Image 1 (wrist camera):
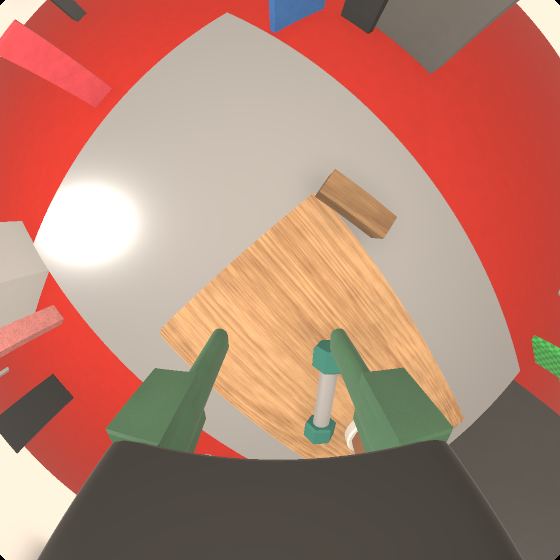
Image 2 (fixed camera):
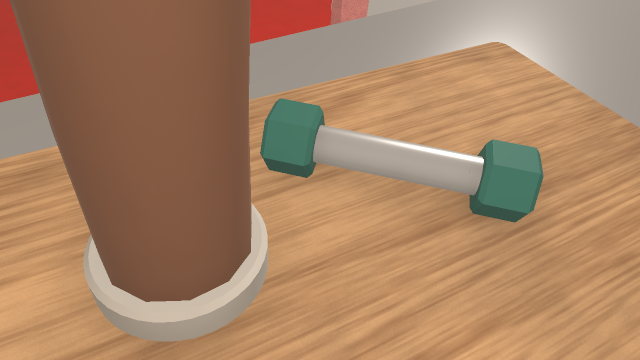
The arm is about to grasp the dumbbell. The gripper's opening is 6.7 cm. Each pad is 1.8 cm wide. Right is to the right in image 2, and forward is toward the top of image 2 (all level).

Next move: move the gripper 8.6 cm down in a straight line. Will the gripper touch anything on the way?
No
